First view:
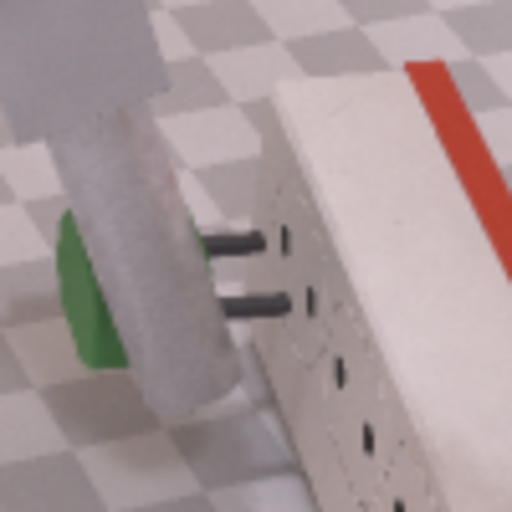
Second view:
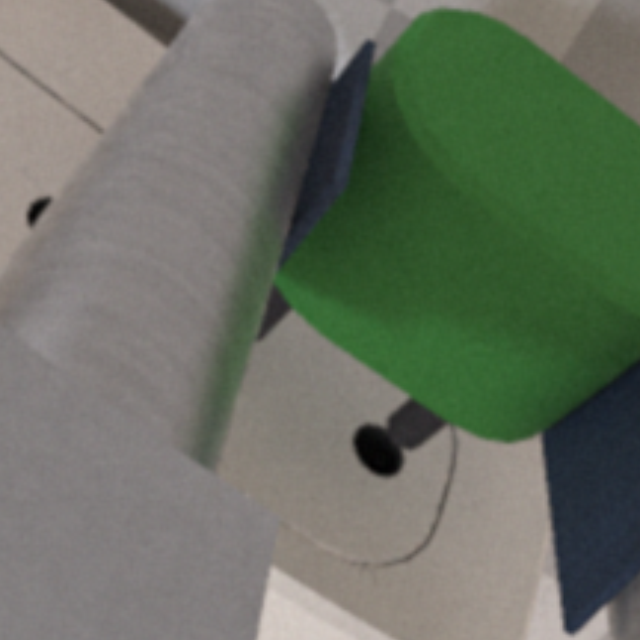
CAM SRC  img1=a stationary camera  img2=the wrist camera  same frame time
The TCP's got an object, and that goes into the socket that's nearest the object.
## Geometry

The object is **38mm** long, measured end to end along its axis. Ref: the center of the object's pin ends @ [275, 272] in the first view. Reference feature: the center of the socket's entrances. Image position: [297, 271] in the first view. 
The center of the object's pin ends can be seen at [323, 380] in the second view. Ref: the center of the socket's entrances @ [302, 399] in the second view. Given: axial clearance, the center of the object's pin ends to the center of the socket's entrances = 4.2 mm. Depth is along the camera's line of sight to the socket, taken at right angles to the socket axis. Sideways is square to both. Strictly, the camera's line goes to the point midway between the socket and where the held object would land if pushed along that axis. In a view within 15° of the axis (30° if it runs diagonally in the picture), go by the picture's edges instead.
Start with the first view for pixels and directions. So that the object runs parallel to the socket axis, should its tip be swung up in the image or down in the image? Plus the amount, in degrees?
up, 0.2°
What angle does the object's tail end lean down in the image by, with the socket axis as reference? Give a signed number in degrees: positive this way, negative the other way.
-0.2
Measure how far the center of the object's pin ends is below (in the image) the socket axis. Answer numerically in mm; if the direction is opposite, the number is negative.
0
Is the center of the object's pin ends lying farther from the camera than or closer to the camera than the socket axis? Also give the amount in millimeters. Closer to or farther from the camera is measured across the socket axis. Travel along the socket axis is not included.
0 mm
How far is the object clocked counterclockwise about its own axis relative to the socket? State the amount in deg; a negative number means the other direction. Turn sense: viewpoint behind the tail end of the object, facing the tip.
0.0
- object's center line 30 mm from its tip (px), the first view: [118, 285]
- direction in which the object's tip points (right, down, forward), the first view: [0.99, -0.09, 0.13]
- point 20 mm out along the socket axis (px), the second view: [414, 296]
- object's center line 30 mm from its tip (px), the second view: [509, 211]
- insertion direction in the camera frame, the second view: [-0.59, 0.63, 0.50]
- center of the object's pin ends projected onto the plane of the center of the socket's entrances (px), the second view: [301, 400]
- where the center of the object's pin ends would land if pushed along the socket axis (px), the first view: [297, 270]
